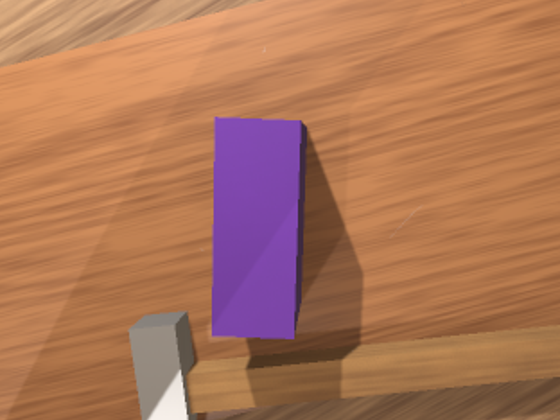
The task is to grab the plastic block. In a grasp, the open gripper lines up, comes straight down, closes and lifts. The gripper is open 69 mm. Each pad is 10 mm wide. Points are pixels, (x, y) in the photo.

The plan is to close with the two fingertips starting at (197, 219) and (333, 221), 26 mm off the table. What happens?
It's held firmly, and lifts cleanly.
